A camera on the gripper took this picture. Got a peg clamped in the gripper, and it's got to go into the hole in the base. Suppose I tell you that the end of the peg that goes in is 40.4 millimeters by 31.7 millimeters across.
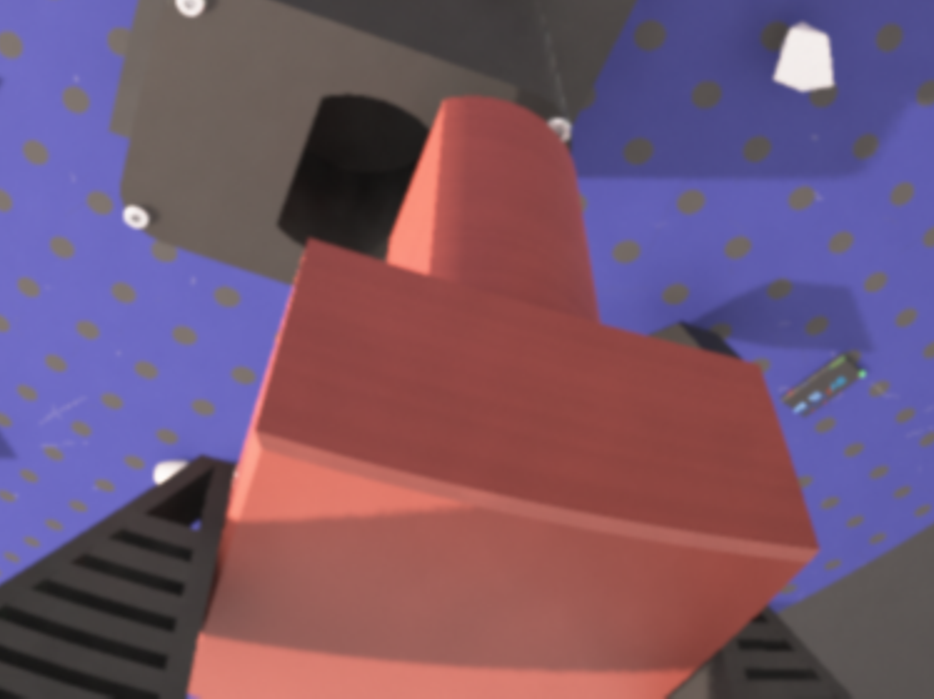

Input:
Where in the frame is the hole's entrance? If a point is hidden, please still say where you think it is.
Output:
(352, 182)

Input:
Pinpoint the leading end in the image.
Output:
(472, 186)

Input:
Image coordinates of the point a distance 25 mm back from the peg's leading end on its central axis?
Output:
(471, 262)

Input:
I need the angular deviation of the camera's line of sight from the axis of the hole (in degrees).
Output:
34

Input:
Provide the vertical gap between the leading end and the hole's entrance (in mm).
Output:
8

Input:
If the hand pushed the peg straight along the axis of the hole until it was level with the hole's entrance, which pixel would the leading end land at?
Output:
(472, 164)

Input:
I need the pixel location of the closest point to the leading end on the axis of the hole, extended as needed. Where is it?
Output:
(348, 204)

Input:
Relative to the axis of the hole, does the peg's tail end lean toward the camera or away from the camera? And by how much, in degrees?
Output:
2° toward

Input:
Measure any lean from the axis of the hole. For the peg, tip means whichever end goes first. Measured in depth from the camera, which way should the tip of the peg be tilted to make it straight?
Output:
Toward the camera

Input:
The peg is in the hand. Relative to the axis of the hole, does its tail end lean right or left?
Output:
Left

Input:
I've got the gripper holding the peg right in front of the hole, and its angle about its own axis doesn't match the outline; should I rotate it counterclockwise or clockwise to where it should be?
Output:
Rotate it 2° clockwise.

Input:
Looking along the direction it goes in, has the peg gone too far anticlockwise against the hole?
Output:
Yes

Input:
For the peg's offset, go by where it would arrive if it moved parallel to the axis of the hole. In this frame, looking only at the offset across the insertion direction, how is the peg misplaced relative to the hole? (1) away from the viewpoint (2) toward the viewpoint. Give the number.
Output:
2

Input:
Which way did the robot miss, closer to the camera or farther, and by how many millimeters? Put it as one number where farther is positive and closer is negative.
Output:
-7 mm

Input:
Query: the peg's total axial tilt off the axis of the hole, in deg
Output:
3
